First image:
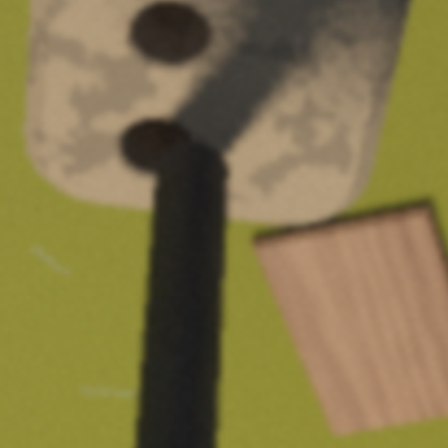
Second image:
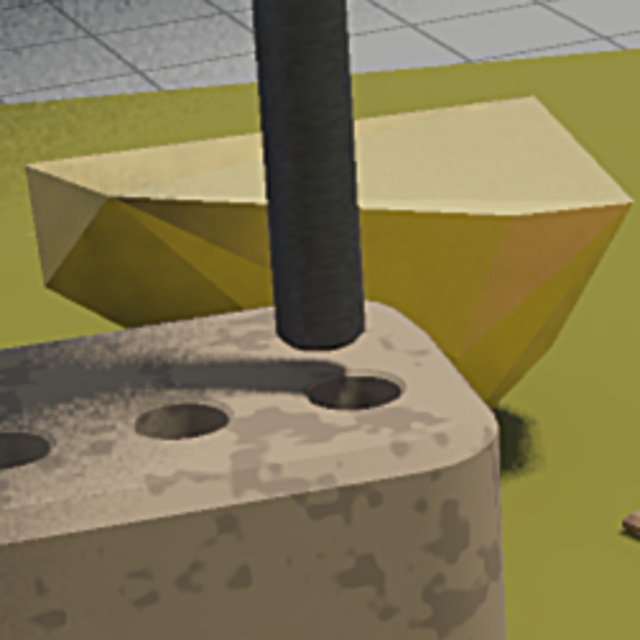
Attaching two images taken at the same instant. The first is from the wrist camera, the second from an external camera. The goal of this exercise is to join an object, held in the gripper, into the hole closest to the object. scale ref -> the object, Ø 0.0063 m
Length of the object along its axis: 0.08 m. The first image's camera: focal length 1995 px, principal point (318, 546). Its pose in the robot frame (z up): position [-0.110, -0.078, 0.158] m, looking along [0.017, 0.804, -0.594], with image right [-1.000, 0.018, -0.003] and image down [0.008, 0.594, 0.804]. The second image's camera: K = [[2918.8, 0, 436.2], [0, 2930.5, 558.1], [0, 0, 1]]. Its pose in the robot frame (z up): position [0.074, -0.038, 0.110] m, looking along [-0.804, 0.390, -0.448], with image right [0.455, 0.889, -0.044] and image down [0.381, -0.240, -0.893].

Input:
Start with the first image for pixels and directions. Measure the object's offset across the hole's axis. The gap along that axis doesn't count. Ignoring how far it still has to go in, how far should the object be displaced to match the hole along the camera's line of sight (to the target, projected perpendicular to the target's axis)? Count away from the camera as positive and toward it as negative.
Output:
+1 mm
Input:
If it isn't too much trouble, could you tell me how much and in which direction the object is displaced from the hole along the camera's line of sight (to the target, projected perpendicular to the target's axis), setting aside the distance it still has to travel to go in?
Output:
1 mm toward the camera
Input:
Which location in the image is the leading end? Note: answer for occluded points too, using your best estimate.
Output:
(192, 165)
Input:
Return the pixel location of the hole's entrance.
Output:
(157, 149)
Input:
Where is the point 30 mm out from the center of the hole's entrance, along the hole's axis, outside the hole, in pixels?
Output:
(136, 420)
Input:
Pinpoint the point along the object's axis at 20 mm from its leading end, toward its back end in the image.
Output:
(182, 342)
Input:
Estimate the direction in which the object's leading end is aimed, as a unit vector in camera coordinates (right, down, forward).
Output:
[0.00, -0.80, 0.59]
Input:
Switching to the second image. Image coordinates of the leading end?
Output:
(321, 338)
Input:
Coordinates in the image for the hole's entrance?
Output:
(354, 389)
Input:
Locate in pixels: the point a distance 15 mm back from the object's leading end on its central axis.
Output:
(307, 129)
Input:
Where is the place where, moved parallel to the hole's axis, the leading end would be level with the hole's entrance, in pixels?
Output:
(324, 376)
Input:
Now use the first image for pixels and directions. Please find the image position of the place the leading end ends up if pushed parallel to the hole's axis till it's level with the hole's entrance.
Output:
(193, 142)
